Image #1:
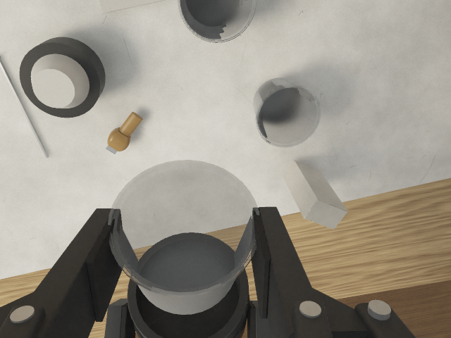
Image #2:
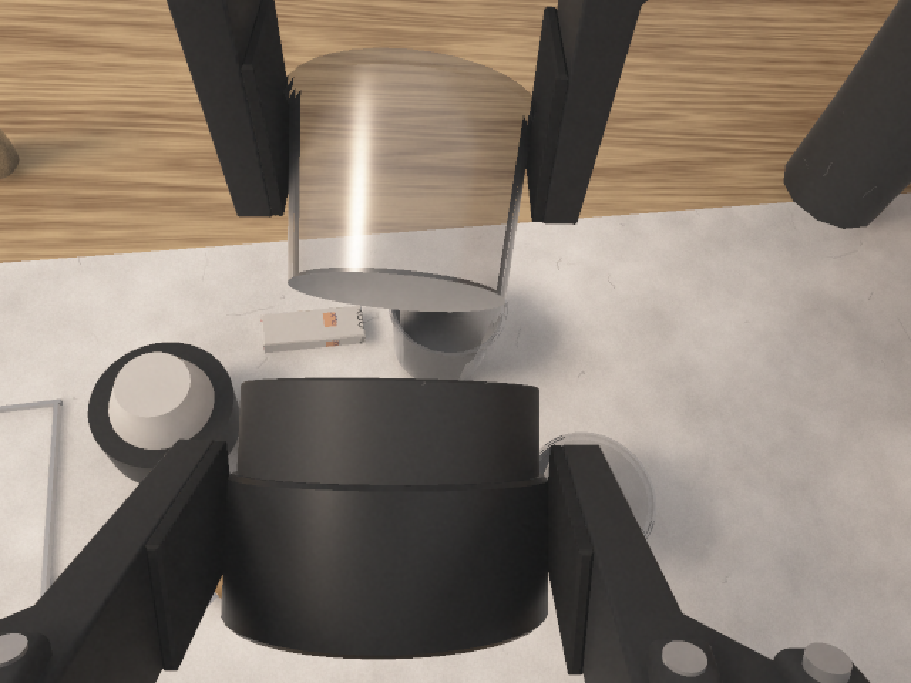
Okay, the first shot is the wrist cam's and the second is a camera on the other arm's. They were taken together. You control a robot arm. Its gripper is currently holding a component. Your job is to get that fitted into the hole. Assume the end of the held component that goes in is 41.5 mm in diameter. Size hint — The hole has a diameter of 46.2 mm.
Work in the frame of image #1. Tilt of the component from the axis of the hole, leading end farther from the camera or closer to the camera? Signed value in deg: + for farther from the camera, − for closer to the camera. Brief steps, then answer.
If it were straight, the component would be seen about 23° from end-on
It's seen about 23° from end-on
Its tail end leans 23 - 23 = 0°
Answer: 0
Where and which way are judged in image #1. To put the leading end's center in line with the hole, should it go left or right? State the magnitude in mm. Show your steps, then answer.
Leading end at (186, 262), hole at (188, 286)
Gap along the axis ≈ 17.8 mm
Pushed straight in, it lands at (189, 278)
Its miss has a component of 2.4 px right
Scale that way ≈ 2.26 px/mm
Offset = 2.4 / 2.26 = 1.1 mm
Answer: 1.1 mm left
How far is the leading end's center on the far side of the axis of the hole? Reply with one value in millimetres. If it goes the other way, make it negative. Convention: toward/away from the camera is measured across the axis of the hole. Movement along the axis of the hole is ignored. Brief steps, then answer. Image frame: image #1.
Image #1: leading end at (186, 262), hole at (188, 286)
Image #2: leading end at (397, 294), hole at (392, 386)
Let g be the gap along the axis, d the offset away from image #1's camera, and s the offset to the right in image #1
s ≈ 1.1 mm
In image #1 it looks 9.3 mm out along the axis: 0.34 g + 0.94 d - 0.01 s = 9.3
In image #2 it looks 17.6 mm out along the axis: 1.0 g - 0.05 d - 0.01 s = 17.6
Solving: g = 17.8 mm, d = 3.5 mm
Answer: 3.5
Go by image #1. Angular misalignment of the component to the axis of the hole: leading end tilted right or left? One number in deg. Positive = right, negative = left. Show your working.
Leading end at (186, 262)
30 mm back along its center line: (185, 228)
If it were straight, that would be at (180, 227)
The difference has a component of 5.0 px right
At about 2.92 px/mm, that's 5.0 / 2.92 = 1.7 mm
Its tail end leans asin(1.7 / 30) = 3° that way, so its leading end points left
Answer: -3
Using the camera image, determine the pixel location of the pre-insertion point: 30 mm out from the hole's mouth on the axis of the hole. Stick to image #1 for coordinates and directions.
(183, 258)
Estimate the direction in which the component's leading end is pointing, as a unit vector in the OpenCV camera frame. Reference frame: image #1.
[-0.08, 0.60, 0.79]
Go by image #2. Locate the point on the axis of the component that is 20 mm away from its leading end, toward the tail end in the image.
(405, 193)
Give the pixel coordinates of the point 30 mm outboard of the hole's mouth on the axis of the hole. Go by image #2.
(396, 227)
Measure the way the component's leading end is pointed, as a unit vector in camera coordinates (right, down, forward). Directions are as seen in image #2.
[-0.07, 0.99, -0.10]
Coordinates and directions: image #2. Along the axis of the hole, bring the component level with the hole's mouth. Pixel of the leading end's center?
(395, 387)
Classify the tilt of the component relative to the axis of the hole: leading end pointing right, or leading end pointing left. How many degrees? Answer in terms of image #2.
3° left
